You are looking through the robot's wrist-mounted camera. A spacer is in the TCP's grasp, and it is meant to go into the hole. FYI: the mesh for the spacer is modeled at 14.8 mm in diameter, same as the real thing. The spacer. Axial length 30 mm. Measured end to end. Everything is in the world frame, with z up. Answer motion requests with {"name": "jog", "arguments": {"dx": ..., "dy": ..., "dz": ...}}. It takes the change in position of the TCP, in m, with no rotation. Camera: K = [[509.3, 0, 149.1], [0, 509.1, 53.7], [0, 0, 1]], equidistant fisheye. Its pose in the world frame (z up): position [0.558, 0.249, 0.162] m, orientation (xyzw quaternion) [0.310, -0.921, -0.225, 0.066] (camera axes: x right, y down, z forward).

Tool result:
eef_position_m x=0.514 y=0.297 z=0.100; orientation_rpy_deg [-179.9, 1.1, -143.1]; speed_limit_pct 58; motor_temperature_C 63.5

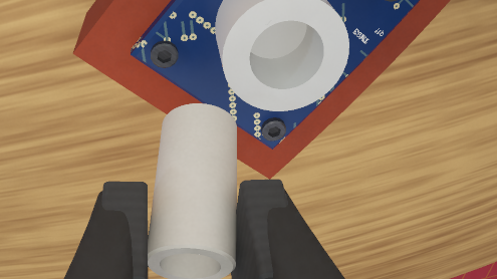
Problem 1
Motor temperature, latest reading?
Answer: 63.5 C
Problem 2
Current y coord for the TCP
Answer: 0.297 m
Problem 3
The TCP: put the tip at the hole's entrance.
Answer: {"name": "jog", "arguments": {"dx": -0.006, "dy": -0.021, "dz": -0.005}}
